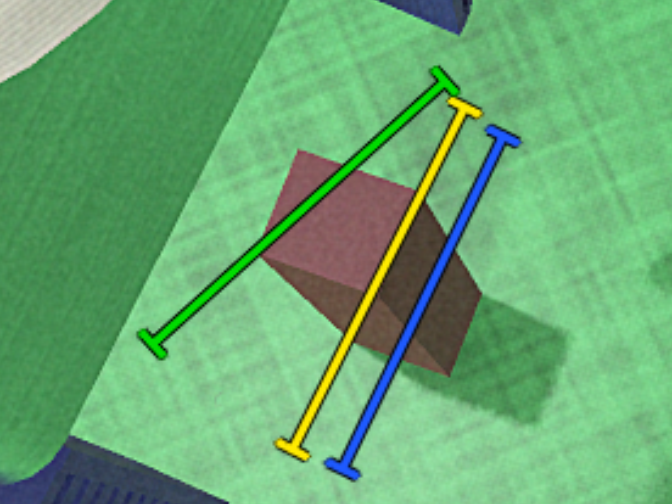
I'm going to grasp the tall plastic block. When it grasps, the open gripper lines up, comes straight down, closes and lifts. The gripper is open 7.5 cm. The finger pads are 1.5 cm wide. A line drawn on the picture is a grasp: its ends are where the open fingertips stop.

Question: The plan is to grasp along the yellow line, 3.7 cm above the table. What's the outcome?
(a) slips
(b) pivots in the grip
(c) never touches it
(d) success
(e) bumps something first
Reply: d
